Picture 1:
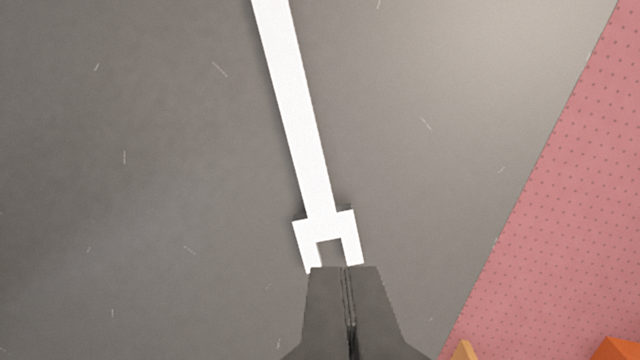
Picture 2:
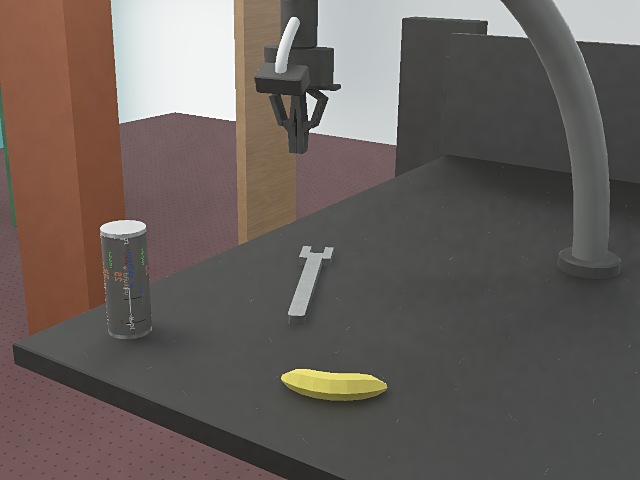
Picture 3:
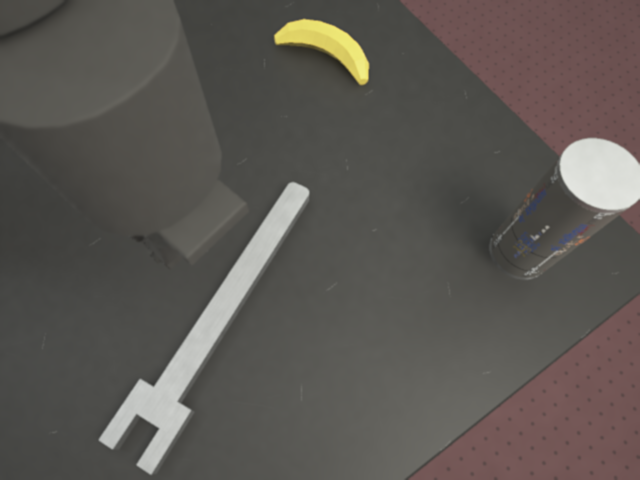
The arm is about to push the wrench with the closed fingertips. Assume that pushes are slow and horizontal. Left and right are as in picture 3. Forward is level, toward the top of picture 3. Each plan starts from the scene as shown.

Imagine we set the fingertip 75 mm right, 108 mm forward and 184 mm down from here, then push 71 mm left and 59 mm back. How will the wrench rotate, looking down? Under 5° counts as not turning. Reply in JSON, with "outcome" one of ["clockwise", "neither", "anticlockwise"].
{"outcome": "anticlockwise"}

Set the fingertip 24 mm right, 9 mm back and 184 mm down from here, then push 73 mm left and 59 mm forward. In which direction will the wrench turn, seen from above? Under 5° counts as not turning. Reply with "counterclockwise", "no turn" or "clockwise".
counterclockwise

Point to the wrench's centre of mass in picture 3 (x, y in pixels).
(216, 319)

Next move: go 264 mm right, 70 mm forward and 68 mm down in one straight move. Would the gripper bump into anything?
Yes

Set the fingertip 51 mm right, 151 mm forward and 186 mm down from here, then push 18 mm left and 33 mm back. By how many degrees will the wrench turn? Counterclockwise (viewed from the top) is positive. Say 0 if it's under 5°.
0

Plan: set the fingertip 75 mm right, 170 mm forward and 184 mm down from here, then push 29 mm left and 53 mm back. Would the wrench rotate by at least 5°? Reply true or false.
false

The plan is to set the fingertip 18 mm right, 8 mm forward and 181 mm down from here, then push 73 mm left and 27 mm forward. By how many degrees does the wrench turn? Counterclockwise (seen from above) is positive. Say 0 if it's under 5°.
30
